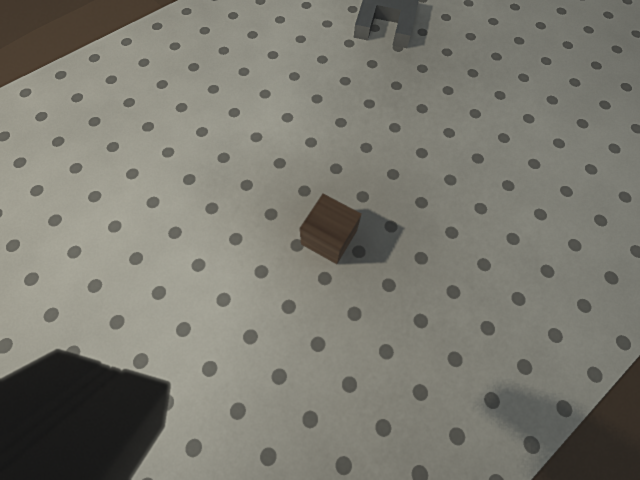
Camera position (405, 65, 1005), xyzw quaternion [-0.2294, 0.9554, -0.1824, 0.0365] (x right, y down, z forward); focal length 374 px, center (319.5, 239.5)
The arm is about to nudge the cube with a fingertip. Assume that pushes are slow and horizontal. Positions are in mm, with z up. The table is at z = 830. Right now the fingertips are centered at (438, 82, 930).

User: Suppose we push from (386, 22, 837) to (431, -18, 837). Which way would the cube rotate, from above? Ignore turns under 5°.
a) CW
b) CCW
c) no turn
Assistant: b
